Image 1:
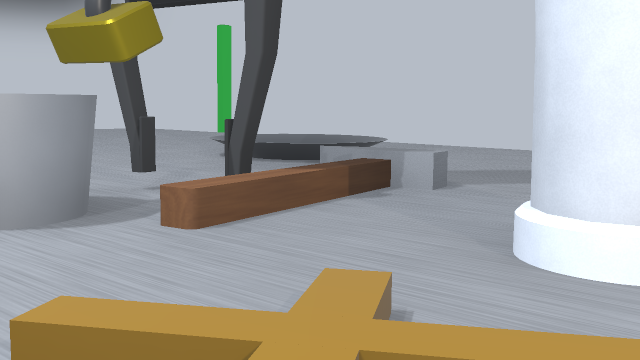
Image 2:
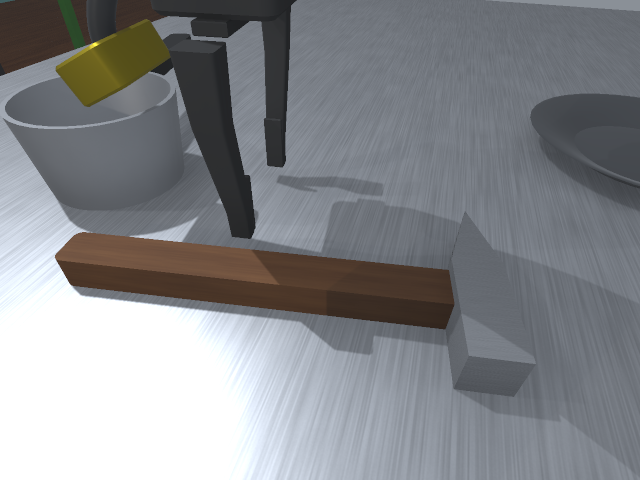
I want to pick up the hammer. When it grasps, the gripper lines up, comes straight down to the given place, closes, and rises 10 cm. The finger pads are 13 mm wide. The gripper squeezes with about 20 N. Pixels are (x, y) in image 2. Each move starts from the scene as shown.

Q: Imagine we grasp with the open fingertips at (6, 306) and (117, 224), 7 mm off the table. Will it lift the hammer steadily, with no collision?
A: No

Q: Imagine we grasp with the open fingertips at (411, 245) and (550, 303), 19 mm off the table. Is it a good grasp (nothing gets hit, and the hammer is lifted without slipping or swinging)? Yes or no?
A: Yes
